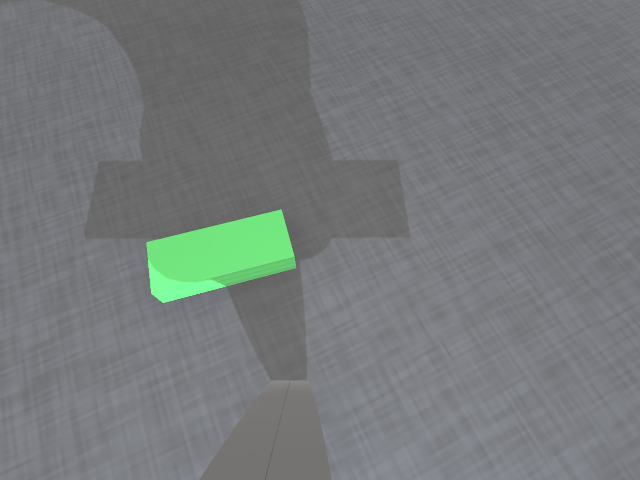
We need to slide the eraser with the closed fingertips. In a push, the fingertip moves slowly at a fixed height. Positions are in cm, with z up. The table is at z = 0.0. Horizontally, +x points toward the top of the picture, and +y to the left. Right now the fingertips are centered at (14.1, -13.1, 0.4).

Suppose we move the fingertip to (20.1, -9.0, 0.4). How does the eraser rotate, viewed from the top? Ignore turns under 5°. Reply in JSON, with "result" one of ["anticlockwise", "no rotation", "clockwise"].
{"result": "clockwise"}

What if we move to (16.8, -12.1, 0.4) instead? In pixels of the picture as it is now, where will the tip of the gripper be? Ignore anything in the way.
(264, 307)

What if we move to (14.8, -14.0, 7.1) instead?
(317, 310)

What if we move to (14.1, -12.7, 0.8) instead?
(277, 385)

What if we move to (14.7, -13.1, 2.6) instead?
(286, 357)

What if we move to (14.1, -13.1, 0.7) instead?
(290, 385)
